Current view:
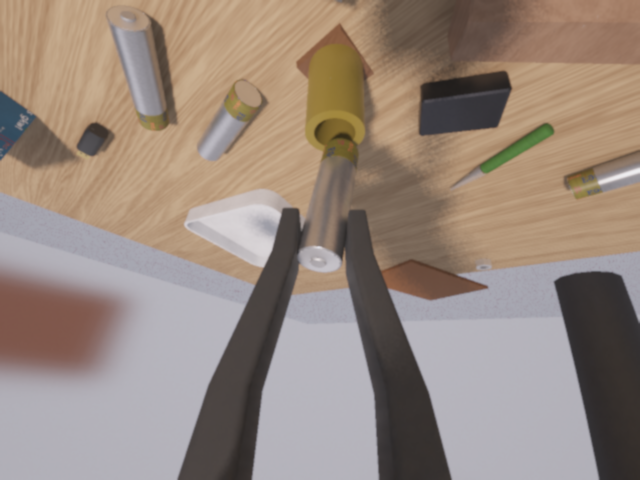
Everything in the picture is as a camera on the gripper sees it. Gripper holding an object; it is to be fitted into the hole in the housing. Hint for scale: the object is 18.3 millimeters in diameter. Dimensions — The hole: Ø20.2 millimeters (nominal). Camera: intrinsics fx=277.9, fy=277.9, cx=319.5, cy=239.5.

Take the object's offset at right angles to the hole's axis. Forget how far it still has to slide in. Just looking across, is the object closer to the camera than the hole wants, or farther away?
farther away

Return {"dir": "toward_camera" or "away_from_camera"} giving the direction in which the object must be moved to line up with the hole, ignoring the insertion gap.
{"dir": "toward_camera"}

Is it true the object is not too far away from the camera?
No

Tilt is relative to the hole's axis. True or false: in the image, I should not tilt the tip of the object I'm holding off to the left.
False

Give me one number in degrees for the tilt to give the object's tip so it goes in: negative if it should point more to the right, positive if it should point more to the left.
+7.5°

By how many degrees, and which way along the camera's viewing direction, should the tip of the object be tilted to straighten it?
14.6° toward the camera

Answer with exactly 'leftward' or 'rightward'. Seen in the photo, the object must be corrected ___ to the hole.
leftward
